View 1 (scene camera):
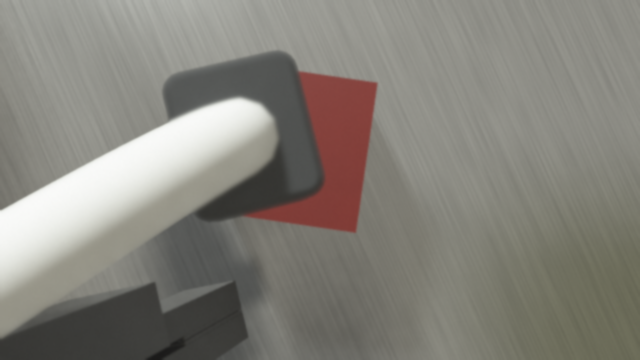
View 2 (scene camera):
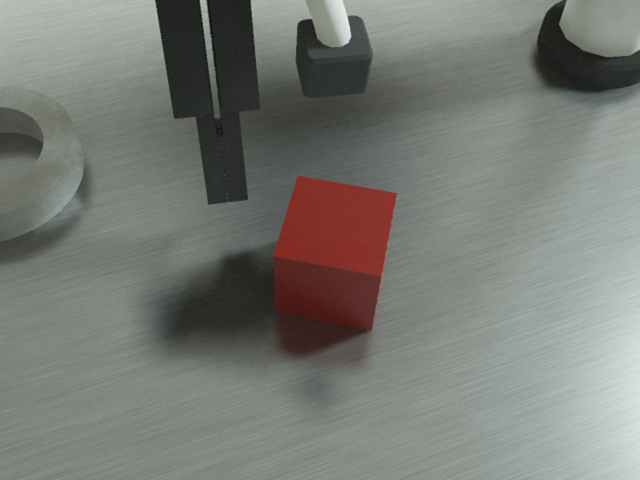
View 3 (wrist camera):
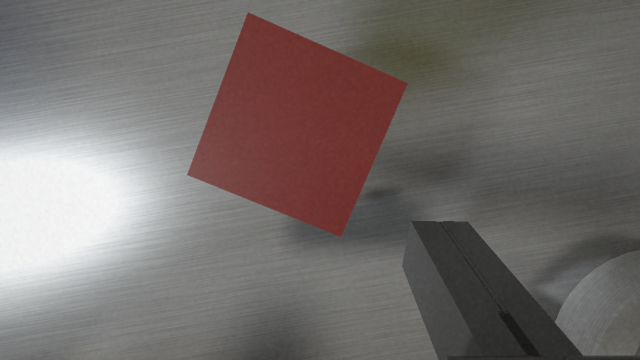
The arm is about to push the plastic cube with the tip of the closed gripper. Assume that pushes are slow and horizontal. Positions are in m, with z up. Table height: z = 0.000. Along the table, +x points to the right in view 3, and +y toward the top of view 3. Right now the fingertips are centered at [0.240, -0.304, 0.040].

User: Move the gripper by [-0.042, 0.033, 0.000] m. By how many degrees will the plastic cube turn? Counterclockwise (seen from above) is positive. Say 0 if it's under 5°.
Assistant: 0

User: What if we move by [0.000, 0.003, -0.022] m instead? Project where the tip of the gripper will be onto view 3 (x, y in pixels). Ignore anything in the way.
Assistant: [414, 224]

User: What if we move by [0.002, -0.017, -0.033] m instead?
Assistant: [410, 255]
